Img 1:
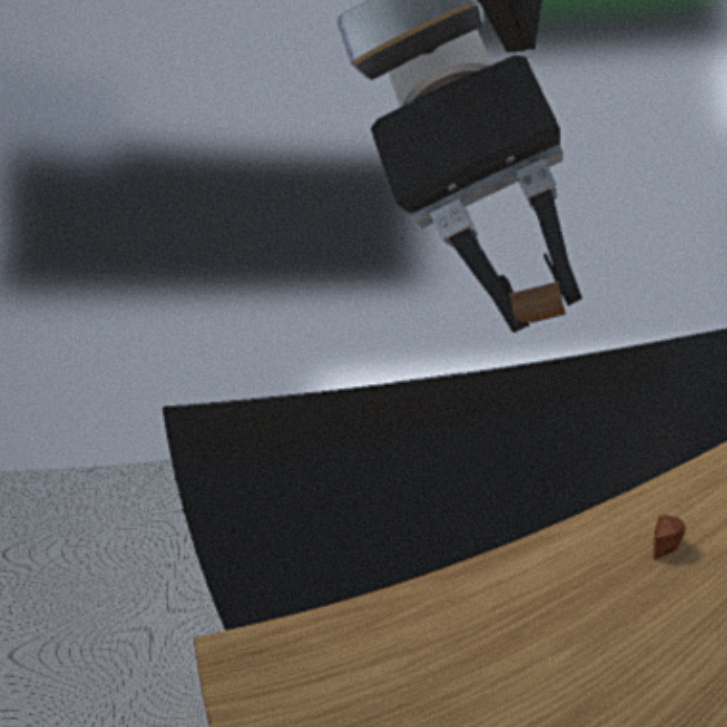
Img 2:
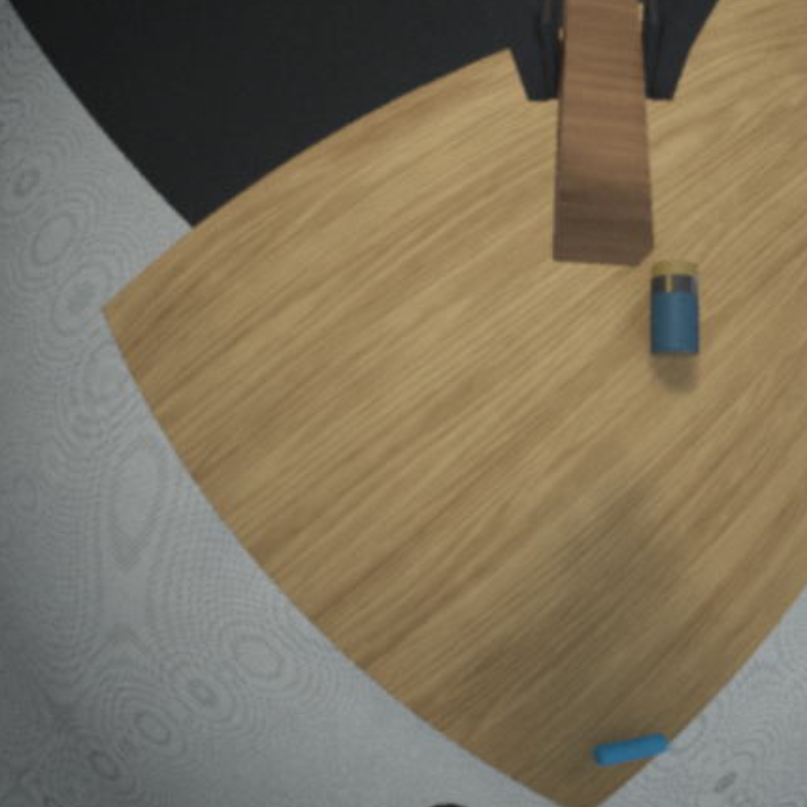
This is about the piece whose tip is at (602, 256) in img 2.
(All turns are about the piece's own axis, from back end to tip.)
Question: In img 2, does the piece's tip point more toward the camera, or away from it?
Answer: toward

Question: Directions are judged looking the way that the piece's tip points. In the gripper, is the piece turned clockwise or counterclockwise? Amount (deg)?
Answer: counterclockwise, 12.3°
